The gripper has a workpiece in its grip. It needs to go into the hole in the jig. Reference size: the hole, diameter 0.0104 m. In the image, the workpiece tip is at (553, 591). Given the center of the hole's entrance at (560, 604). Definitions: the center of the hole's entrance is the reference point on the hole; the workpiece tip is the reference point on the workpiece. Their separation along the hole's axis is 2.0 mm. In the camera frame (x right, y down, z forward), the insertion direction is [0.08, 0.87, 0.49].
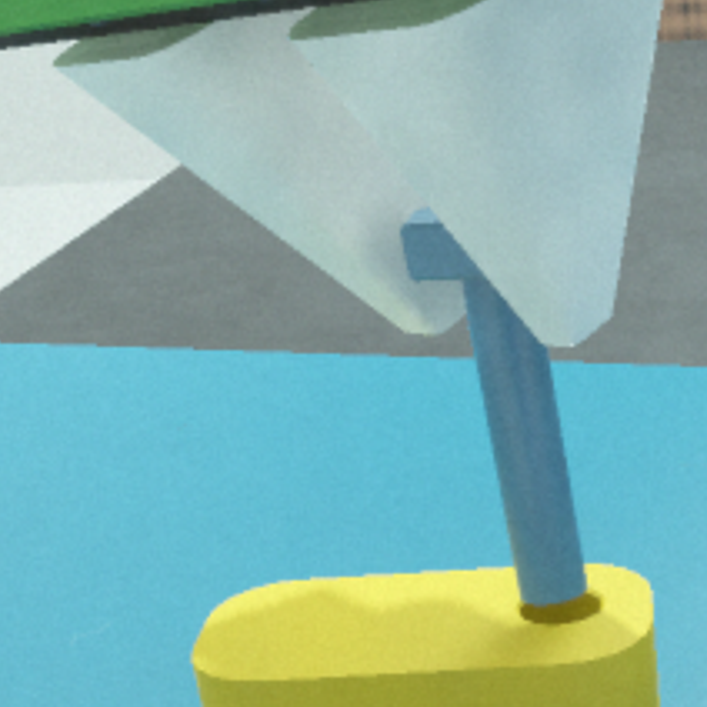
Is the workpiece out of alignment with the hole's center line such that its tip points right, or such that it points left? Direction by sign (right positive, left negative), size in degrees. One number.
4

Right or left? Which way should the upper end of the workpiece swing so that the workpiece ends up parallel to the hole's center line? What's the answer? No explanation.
right

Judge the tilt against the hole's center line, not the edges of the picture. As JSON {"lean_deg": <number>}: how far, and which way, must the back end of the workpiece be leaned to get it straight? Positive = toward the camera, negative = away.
{"lean_deg": 5}

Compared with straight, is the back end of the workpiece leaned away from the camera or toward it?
Away from the camera
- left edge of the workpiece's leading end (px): (519, 597)
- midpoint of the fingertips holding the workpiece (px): (505, 326)
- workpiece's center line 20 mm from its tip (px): (526, 436)
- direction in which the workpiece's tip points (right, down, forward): [0.16, 0.90, 0.41]
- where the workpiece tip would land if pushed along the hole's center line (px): (555, 606)
